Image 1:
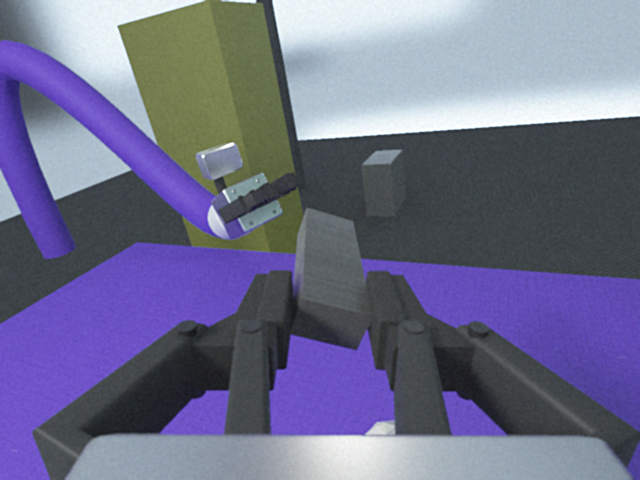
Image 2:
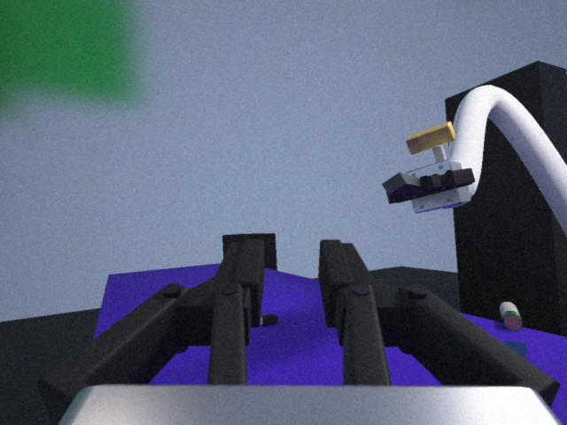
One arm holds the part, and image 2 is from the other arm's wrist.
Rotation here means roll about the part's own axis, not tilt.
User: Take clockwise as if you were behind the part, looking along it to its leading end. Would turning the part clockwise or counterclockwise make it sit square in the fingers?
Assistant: Counterclockwise
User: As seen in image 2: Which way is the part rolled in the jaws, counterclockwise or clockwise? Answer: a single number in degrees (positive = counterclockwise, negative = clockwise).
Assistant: 17.7
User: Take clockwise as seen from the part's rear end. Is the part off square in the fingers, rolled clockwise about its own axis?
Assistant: Yes
